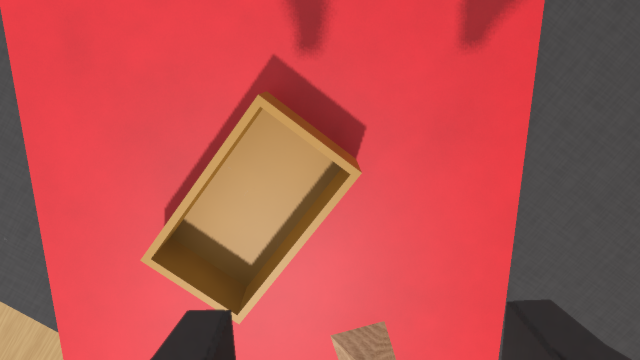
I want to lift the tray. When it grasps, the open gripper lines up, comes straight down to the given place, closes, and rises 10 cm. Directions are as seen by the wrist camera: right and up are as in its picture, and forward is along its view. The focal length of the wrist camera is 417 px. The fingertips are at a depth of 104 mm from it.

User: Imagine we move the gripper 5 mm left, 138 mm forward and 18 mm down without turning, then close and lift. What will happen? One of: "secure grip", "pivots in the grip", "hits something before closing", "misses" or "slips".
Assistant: hits something before closing

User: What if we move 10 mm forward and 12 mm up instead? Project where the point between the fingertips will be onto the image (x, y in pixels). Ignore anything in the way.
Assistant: (364, 284)

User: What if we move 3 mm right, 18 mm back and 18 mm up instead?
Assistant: (393, 288)

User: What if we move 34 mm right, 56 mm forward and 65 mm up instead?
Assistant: (440, 116)
